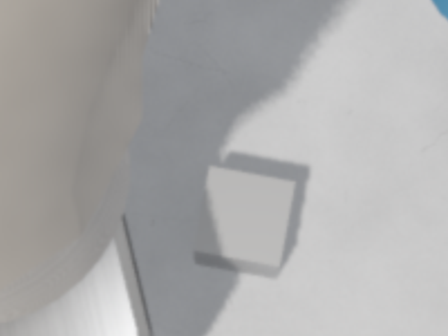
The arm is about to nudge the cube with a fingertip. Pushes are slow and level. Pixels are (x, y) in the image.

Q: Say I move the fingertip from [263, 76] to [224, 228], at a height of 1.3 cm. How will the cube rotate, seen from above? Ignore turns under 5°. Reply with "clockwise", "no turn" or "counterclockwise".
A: counterclockwise
